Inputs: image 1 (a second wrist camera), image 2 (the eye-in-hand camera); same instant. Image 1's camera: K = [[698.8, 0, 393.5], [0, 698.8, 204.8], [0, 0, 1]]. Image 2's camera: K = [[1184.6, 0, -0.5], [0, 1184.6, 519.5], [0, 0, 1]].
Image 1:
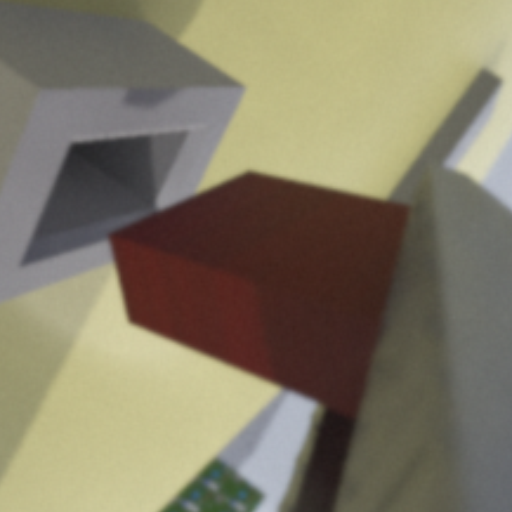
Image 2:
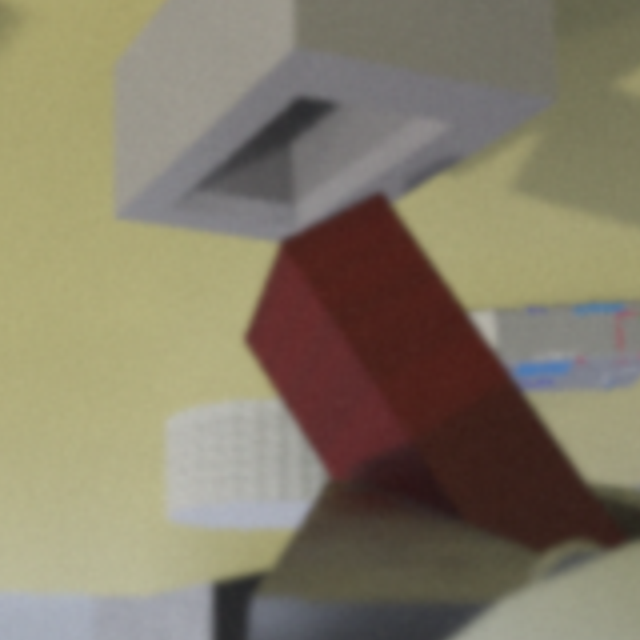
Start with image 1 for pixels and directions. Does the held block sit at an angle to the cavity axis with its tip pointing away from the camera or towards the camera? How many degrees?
away, 27°

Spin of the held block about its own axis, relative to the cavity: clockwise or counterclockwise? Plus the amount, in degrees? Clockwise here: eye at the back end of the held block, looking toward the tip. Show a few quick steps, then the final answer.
Across its tip, its midline runs from (183, 201) to (196, 277)
Matched to the cavity, that would run from (193, 198) to (186, 281)
So it's rolled about 18° counterclockwise
Answer: counterclockwise, 18°

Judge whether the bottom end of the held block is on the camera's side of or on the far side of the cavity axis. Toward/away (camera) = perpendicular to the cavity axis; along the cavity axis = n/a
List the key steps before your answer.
Image 1: tip at (190, 240), cavity at (126, 187)
Image 2: tip at (304, 268), cavity at (299, 169)
Let g be the gap along the axis, d the offset away from image 1's camera, and s the offset downward in image 1
s ≈ 0.8 mm
In image 1 it looks 10.3 mm out along the axis: 0.89 g + 0.45 d = 10.3
In image 2 it looks 0.4 mm across the axis (right is positive): -0.88 d - 0.48 s = 0.4
Solving: g = 12.0 mm, d = -0.9 mm
Answer: camera's side

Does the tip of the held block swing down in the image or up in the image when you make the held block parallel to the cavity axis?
up
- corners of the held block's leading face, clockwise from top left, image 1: (109, 235), (244, 173), (254, 244), (127, 316)
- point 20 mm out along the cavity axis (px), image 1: (243, 270)
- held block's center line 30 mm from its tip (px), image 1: (378, 298)
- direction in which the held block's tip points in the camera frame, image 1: [-0.84, -0.19, 0.51]
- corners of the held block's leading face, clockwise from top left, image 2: (281, 239), (375, 192), (324, 292), (244, 333)
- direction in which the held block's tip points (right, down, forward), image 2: [-0.46, -0.85, 0.26]
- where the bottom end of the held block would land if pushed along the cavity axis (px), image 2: (302, 165)
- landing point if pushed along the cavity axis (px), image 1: (120, 190)

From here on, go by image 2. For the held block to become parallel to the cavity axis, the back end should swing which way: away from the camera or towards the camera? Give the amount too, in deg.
away, 1°
